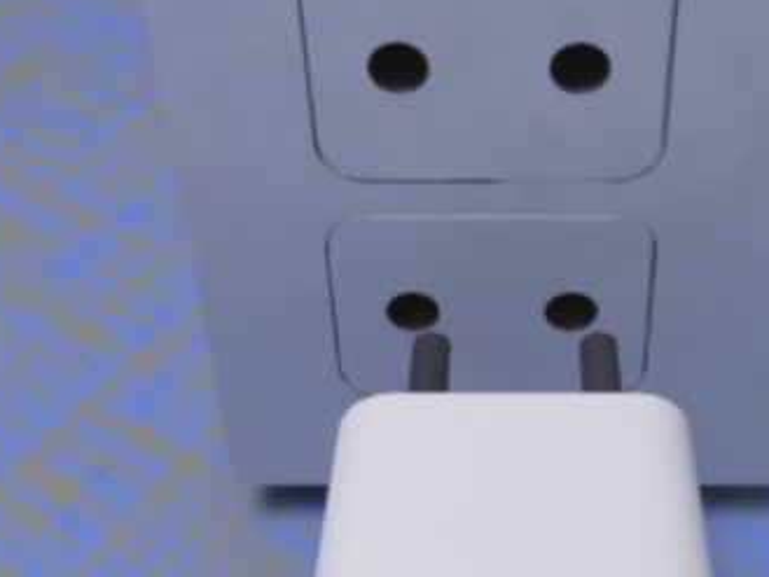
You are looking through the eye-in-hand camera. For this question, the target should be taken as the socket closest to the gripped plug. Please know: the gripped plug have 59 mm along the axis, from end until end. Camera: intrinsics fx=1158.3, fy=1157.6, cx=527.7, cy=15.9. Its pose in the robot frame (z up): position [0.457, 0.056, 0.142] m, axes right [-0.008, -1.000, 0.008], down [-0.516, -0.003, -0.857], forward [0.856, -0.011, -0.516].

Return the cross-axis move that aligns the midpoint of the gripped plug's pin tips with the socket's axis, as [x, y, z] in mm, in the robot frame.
[0.0, 2.8, -2.1]
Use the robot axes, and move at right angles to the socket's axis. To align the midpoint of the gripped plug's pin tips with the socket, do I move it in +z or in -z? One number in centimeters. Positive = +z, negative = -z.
-0.21
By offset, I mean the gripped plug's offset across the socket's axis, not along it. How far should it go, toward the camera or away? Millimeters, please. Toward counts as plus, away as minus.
-2.2 mm
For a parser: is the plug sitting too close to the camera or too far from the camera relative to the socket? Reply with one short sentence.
It is too close to the camera.
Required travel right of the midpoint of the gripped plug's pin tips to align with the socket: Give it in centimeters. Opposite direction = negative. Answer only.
-0.27
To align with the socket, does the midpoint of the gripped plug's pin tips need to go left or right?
Left
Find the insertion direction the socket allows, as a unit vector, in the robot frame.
[1.00, 0.00, 0.00]
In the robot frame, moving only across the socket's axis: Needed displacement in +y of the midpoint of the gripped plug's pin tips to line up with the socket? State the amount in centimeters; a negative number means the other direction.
0.28
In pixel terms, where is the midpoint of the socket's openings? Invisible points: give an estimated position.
(492, 312)
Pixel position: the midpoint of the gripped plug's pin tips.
(515, 342)
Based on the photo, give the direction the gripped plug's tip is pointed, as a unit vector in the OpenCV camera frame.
[-0.01, -0.51, 0.86]
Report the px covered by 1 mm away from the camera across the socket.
6.0
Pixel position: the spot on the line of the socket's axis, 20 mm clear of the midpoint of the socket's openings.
(488, 451)
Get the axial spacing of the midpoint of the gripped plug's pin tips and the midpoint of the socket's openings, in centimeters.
0.68
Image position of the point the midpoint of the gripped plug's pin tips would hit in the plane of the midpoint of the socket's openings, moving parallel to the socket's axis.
(515, 299)
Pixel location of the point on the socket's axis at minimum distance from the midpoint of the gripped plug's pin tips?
(490, 355)
